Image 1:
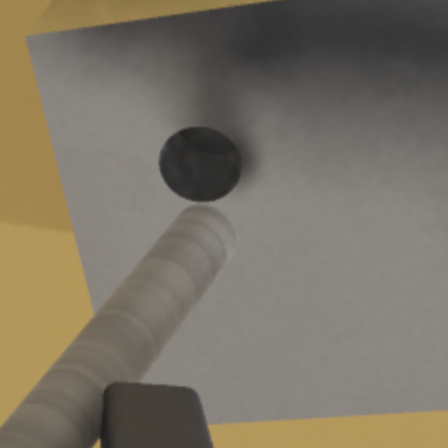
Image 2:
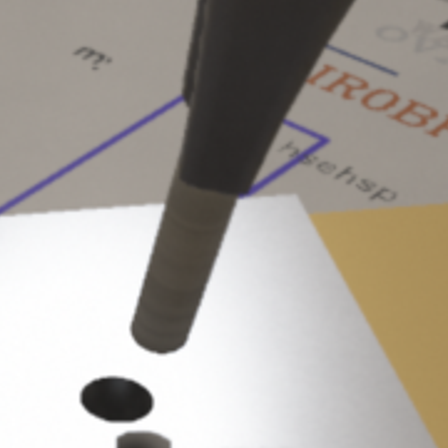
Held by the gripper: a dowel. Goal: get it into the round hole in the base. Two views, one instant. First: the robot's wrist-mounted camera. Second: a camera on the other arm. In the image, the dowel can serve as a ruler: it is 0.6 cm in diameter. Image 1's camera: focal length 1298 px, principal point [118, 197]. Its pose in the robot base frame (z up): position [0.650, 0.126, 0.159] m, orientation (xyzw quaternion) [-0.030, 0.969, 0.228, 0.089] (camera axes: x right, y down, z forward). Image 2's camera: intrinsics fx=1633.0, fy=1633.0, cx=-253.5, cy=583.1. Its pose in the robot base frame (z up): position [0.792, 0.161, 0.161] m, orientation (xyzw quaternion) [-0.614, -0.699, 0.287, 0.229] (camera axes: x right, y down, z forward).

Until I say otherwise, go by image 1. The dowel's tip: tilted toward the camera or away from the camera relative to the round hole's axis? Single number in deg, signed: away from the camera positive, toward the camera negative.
-5
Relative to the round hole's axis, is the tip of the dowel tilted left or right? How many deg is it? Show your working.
Tip at [206, 234]
30 mm back along its center line: [50, 433]
If it were straight, that would be at [149, 438]
The difference has a component of 97.6 px left
At about 14.59 px/mm, that's 97.6 / 14.59 = 6.7 mm
Its rear end leans asin(6.7 / 30) = 13° that way, so its tip points right
Answer: Right, 13 degrees
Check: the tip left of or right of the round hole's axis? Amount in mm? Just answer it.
Right, 2.3 mm
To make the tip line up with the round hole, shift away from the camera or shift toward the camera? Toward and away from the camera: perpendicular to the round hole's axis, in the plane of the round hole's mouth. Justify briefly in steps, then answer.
Image 1: tip at [206, 234], round hole at [200, 165]
Image 2: tip at [159, 331], round hole at [116, 399]
Let g be the gap along the axis, d the offset away from image 1's camera, and s the offset to the right in image 1
s ≈ 2.3 mm
In image 1 it looks 5.7 mm out along the axis: 0.43 g + 0.9 d - 0.02 s = 5.7
In image 2 it looks 7.1 mm out along the axis: 0.77 g - 0.06 d + 0.64 s = 7.1
Solving: g = 7.5 mm, d = 2.8 mm
Answer: Toward
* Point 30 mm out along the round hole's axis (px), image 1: [145, 337]
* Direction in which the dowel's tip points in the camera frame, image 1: [0.42, -0.44, 0.80]
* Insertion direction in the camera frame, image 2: [0.03, 0.68, 0.73]
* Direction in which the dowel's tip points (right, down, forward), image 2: [0.02, 0.49, 0.87]
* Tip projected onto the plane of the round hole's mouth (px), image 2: [147, 390]
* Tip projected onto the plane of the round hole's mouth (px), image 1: [216, 196]
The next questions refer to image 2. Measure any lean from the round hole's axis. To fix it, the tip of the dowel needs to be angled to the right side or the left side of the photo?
It needs to be angled to the right side.
